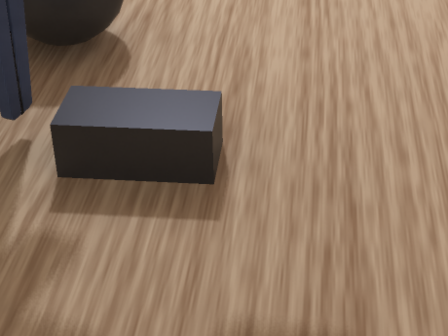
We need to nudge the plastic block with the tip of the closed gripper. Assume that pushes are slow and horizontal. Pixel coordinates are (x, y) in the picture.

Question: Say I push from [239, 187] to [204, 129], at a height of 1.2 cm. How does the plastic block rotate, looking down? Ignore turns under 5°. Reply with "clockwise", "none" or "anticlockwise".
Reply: anticlockwise
